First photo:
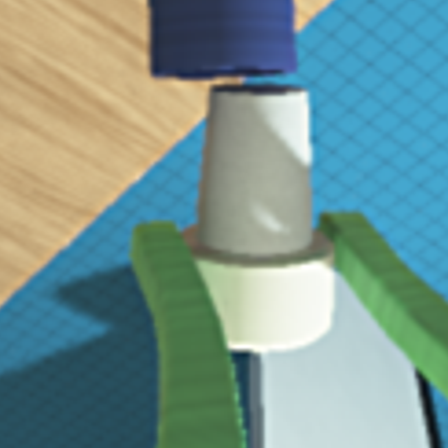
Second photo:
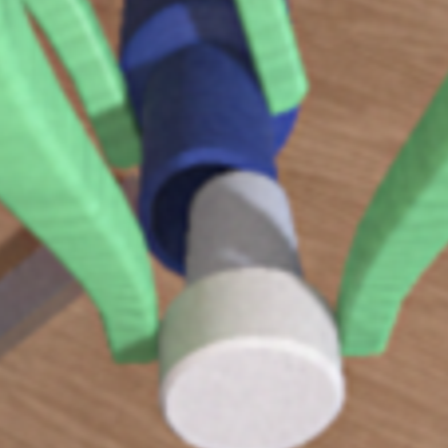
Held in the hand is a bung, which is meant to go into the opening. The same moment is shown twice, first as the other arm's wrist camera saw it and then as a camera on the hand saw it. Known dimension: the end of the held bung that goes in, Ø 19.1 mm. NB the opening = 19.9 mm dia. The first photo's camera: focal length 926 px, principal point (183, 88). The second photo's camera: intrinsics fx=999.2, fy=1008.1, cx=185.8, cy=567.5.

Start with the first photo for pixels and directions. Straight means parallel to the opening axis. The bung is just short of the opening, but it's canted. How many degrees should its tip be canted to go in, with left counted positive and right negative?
+3.5°
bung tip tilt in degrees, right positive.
3.5
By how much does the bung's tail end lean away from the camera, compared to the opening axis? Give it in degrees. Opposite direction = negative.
10.8
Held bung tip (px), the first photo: (257, 88)
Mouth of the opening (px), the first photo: (223, 74)
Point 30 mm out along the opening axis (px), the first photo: (229, 258)
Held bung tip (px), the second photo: (239, 213)
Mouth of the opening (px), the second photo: (208, 218)
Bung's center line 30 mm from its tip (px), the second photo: (248, 355)
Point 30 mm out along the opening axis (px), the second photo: (211, 327)
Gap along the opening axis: 2.6 mm
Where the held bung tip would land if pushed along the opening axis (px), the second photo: (239, 204)
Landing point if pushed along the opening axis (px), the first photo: (257, 72)
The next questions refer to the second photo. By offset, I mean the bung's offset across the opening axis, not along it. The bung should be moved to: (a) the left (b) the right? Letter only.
a
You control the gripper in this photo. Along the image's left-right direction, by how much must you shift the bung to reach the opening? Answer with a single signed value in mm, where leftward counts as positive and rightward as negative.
+5.1 mm
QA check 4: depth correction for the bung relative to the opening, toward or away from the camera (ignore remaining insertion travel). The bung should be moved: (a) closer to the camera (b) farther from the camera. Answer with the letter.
b
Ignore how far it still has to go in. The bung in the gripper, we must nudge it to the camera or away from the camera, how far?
Away from the camera, 2.2 mm.
